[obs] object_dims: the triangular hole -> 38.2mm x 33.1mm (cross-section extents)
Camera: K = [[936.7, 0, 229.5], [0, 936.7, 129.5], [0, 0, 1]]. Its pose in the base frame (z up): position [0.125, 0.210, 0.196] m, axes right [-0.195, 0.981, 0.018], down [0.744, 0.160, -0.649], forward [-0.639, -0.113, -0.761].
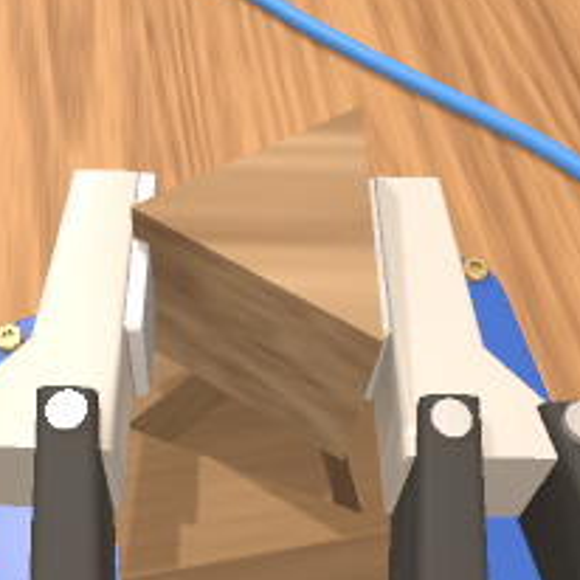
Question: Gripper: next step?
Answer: Tilt the gripped triangular peg's upper end 2° away from the viewer, pivoting on its lower end. Turn it 11° anticlockwise, as seen from its upper end. Shift the gripped triangular peg 0.7 mm to the left and 7.7 mm toward the viewer. Then guide it straight in.
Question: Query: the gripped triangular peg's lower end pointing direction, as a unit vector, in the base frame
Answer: [-0.04, -0.01, -1.00]
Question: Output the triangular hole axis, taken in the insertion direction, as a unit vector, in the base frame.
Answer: [0.00, 0.00, -1.00]
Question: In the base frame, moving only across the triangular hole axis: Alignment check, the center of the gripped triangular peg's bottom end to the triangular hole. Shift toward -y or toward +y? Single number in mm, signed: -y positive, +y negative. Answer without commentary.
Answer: 0.2
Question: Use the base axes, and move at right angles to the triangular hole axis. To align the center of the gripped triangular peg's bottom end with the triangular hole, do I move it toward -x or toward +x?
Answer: +x
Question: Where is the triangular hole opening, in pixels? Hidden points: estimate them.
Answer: (262, 403)
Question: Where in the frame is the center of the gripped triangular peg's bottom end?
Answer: (273, 348)
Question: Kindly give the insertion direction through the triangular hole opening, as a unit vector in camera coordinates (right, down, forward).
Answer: [-0.02, 0.65, 0.76]
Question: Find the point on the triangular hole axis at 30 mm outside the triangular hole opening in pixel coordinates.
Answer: (272, 308)
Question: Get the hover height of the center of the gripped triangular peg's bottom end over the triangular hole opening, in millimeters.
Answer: 4.0
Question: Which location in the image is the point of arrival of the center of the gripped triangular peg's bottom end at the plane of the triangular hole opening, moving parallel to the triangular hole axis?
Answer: (271, 360)
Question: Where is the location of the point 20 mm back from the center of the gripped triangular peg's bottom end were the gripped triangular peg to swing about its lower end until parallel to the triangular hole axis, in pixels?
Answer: (280, 283)
